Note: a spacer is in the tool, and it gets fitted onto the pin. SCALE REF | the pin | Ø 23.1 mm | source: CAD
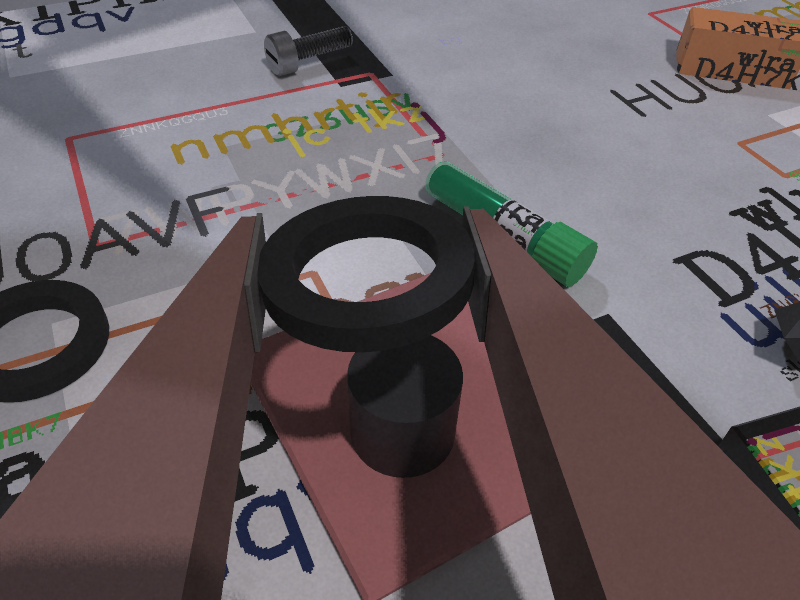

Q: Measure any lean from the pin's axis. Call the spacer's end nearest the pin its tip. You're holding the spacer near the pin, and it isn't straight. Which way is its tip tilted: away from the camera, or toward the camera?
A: toward
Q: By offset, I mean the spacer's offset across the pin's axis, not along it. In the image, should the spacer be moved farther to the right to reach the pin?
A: Yes
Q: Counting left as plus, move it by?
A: -7.0 mm
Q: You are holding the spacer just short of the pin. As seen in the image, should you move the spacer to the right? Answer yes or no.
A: Yes
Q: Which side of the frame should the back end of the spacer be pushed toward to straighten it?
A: Right
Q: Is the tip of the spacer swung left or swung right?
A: It's swung right.
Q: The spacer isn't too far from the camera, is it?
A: No, it isn't.
